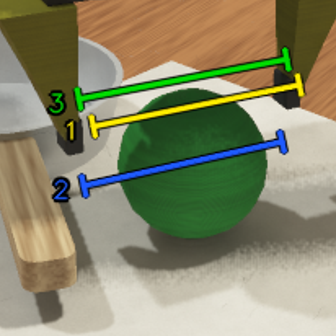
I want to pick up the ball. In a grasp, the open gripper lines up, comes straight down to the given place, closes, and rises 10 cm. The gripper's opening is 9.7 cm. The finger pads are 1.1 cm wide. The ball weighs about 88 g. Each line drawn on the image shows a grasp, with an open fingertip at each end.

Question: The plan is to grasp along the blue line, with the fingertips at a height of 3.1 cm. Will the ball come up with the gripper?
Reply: Yes
